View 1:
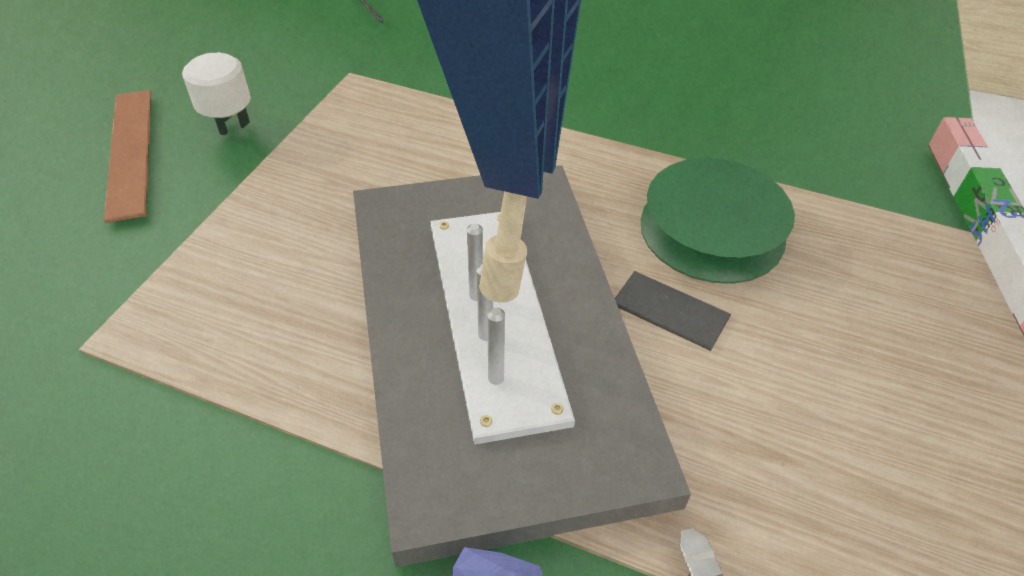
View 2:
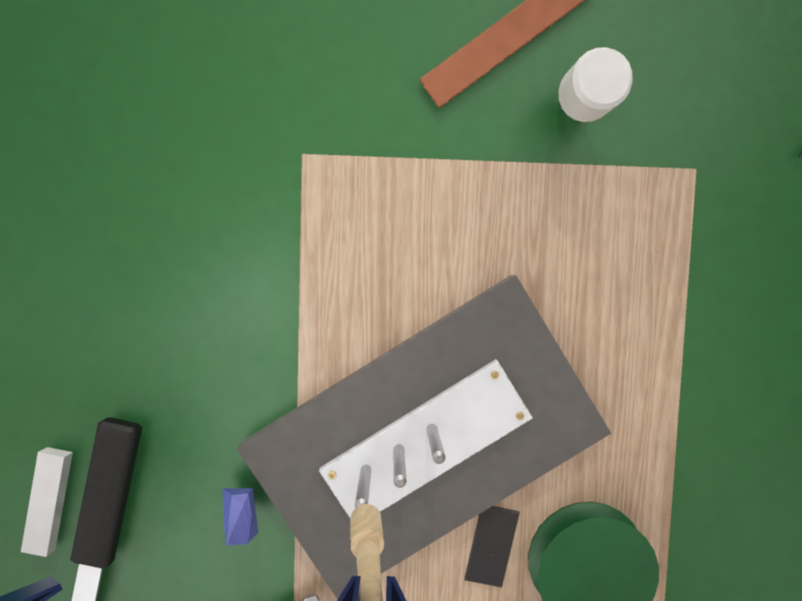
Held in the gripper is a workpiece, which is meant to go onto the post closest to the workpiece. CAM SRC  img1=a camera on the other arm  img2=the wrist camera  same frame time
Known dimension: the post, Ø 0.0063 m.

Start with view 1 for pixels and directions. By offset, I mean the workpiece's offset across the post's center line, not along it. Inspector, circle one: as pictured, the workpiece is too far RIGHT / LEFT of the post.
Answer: Right

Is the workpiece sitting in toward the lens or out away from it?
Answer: out

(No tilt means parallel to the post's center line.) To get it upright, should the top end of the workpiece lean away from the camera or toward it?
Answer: toward

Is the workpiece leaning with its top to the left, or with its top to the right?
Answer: Top to the right

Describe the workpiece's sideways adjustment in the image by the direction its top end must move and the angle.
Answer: Left, 7°
